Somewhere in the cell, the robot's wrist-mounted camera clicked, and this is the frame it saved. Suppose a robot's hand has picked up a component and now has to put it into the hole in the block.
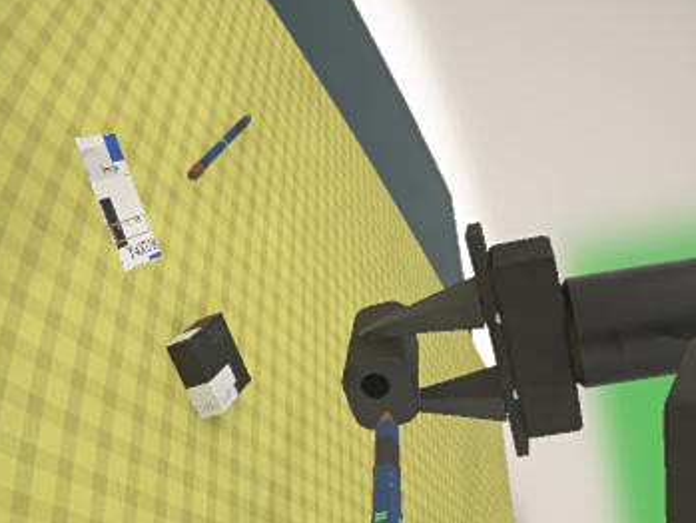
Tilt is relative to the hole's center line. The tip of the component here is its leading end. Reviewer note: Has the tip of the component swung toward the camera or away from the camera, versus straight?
The tip has swung 9° away from the camera.

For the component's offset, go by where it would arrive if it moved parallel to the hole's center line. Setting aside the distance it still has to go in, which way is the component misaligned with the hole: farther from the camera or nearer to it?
Farther

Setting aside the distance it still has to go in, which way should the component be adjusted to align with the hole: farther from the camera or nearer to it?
Nearer

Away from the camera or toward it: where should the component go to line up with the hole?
Toward it

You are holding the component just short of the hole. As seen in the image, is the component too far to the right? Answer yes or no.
Yes
